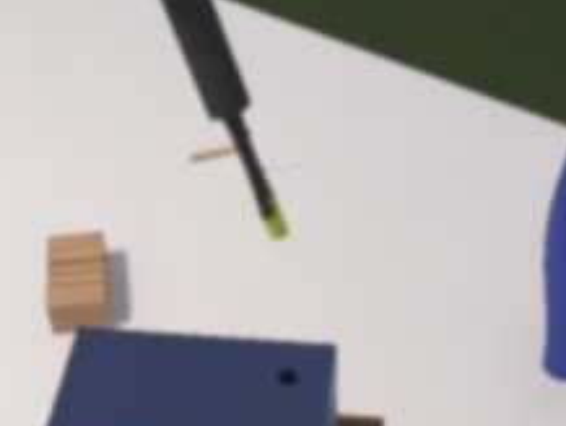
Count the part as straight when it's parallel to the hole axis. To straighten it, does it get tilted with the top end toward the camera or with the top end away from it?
Top toward
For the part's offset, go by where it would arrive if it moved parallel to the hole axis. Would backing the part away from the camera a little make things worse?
Yes
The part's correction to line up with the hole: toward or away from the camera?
Toward
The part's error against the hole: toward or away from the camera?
Away
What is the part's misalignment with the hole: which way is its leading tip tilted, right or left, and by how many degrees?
Right, 16 degrees
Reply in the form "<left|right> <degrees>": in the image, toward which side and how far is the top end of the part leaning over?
left 16
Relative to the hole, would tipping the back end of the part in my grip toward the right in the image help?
Yes
